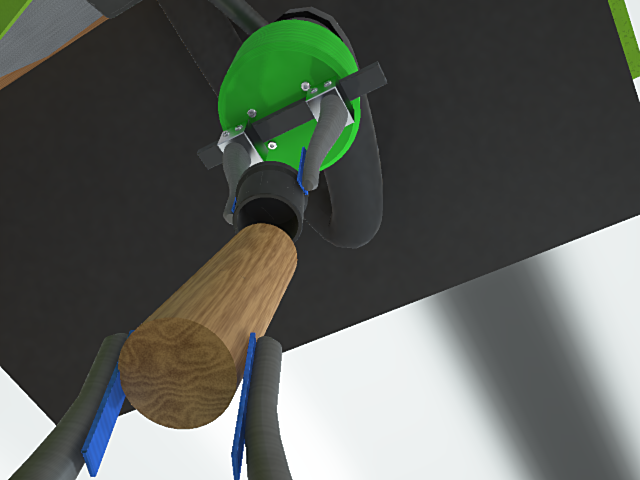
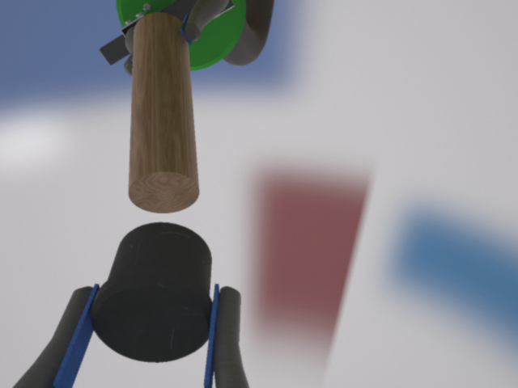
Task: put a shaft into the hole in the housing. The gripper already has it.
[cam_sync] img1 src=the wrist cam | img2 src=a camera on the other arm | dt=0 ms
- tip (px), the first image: x=262, y=257
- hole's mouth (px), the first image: x=267, y=223
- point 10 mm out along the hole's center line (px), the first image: x=265, y=237
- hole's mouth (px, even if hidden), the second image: x=165, y=258
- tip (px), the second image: x=164, y=193
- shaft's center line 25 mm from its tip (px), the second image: x=163, y=142
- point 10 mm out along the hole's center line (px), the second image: x=169, y=238
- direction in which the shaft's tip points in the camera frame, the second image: [0.13, 0.80, -0.58]
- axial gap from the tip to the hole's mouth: 31 mm
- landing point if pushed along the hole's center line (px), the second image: x=151, y=248
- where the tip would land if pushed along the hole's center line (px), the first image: x=270, y=212
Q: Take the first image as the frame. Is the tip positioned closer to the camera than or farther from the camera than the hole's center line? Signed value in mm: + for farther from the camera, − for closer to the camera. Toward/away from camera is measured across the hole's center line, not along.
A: -6
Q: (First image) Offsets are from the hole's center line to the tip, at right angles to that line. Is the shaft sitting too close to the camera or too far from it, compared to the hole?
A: Too close
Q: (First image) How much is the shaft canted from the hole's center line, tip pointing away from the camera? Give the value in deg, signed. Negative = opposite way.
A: 20.1
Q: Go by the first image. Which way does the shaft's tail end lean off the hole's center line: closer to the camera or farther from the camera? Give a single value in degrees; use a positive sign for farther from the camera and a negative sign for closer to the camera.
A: -20.1
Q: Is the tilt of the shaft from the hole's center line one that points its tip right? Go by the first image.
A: yes
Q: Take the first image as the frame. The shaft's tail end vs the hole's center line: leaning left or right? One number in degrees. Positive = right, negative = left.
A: -8.4
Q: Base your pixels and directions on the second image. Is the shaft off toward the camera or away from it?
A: toward
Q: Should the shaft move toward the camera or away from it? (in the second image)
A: away
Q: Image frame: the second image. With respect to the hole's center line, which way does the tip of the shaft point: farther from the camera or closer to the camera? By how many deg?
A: 18.8° farther
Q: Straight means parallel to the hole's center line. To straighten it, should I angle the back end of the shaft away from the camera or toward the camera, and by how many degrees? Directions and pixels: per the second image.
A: Away from the camera, 18.8 degrees
